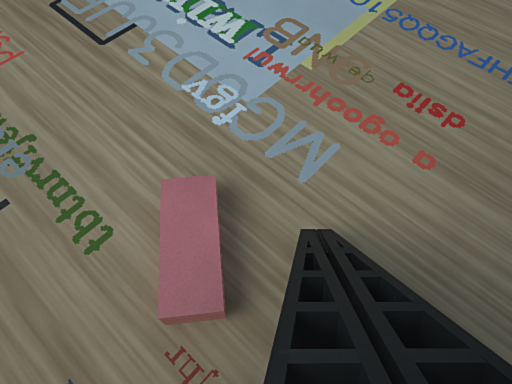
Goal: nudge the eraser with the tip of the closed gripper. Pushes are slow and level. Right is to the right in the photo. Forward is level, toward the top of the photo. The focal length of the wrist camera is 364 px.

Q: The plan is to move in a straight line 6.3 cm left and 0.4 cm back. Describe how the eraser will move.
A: It slides, and turns clockwise by about 50° (seen from above).
